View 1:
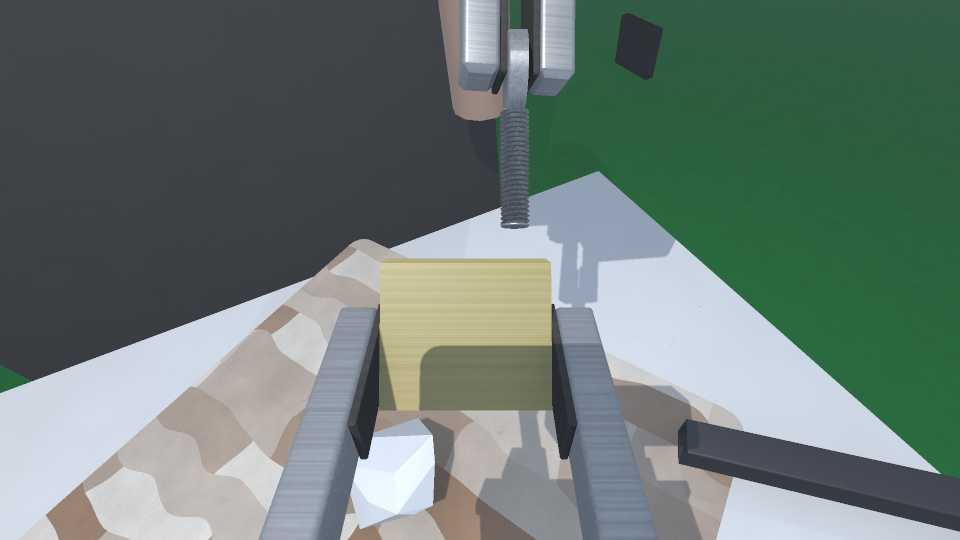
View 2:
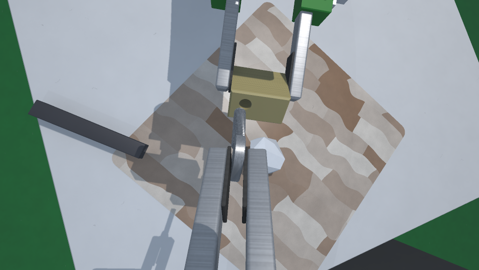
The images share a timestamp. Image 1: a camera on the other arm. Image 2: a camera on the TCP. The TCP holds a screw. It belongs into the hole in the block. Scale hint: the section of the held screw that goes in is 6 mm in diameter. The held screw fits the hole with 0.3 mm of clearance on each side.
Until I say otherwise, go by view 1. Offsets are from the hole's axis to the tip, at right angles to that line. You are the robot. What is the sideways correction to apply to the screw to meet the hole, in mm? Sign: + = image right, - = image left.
-2.5 mm
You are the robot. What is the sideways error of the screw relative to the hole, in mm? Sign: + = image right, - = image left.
+2.5 mm
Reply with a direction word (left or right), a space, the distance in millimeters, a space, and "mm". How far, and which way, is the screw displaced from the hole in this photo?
right 2.5 mm
